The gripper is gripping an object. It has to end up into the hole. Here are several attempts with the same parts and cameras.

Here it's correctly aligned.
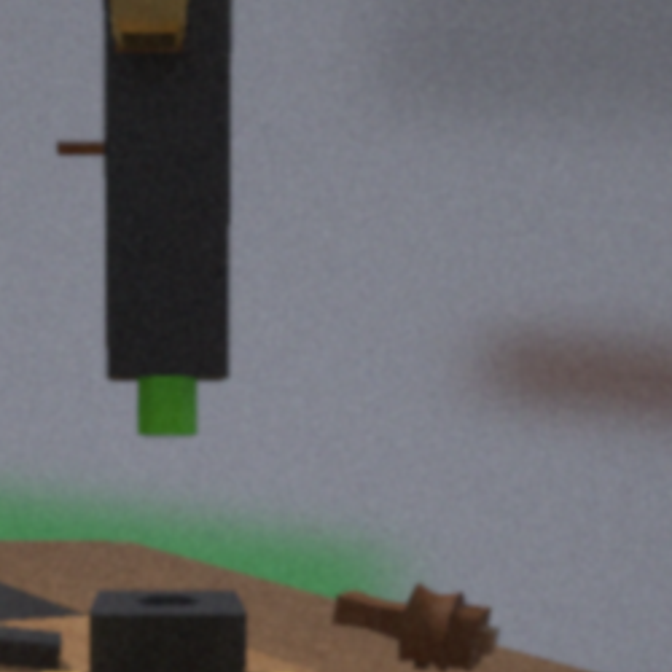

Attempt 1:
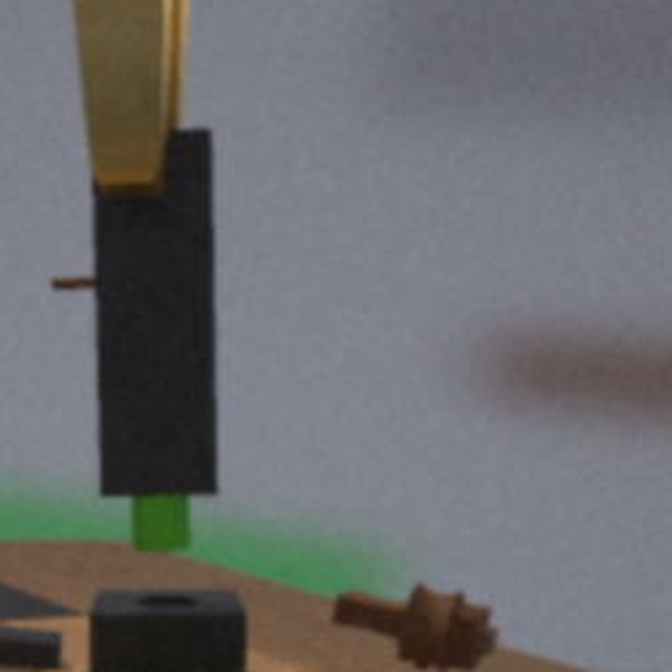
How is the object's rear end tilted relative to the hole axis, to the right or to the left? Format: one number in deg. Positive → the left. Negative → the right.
1

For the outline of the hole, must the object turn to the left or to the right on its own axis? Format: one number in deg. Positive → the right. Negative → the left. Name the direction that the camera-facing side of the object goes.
5
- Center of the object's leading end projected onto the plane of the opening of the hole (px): (161, 597)
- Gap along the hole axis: 7.8 mm

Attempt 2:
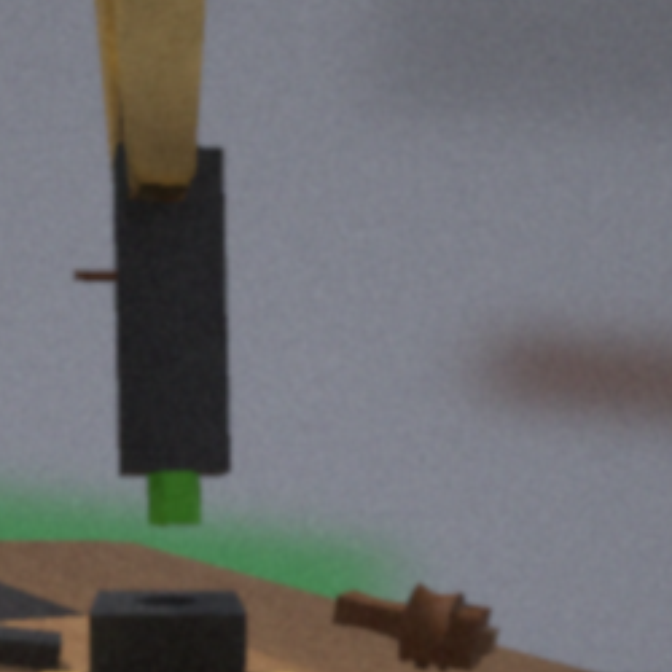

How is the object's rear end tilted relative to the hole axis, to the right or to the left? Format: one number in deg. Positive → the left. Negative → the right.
1

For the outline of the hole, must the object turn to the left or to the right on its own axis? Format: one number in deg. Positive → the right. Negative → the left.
-8
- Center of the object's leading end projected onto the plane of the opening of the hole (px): (174, 588)
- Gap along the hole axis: 11.1 mm

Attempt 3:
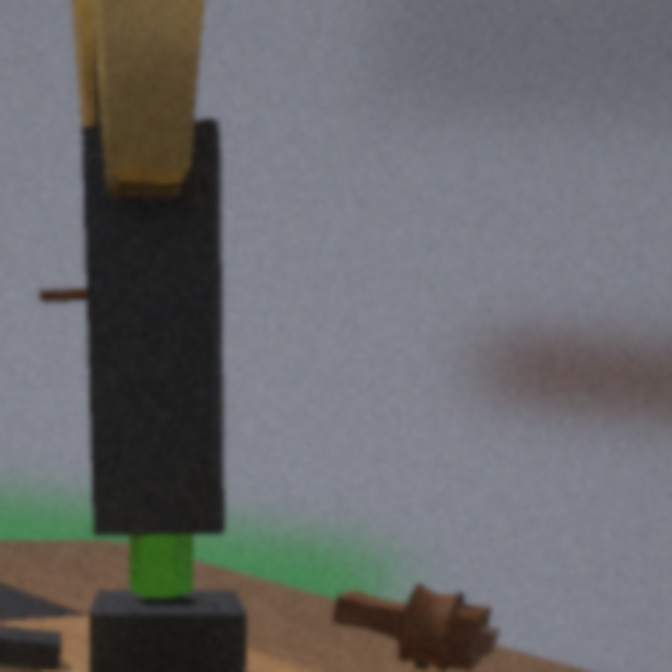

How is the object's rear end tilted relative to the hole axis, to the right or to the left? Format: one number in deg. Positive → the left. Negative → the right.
1

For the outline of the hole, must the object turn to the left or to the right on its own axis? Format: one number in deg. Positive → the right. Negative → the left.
7
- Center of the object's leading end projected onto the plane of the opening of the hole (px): (161, 614)
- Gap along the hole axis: 3.3 mm

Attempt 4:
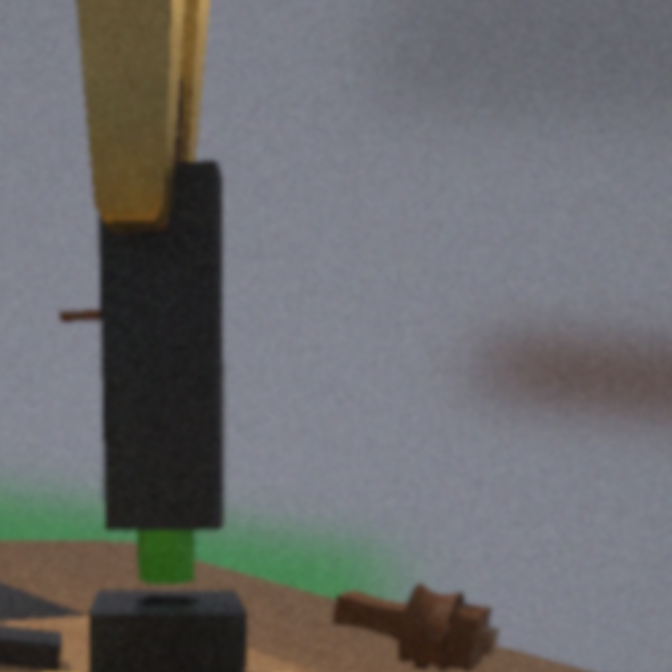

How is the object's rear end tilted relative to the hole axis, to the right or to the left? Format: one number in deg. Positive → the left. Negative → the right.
1

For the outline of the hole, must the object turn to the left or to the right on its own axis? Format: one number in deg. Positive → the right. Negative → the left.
9
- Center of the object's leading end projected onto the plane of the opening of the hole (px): (166, 596)
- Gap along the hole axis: 2.6 mm

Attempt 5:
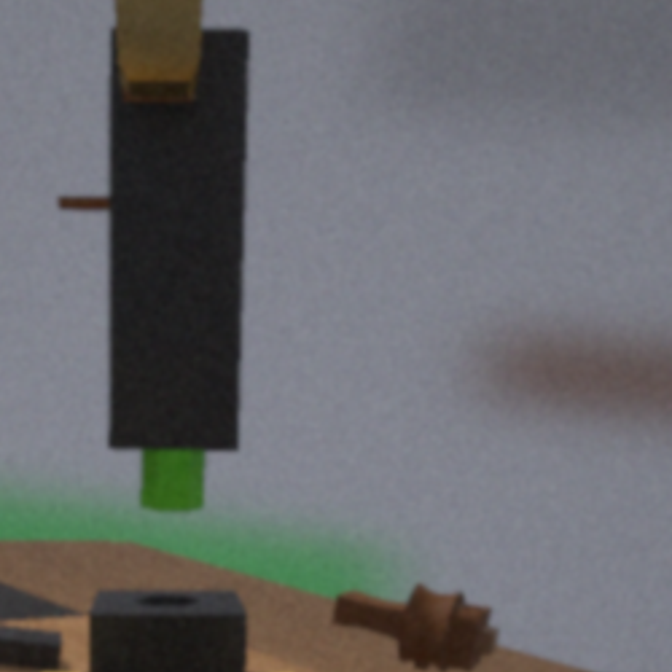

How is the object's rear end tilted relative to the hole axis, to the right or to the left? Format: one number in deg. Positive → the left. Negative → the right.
-1

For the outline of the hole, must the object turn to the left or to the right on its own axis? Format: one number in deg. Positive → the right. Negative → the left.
0
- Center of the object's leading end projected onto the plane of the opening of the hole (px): (172, 610)
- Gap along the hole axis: 15.5 mm
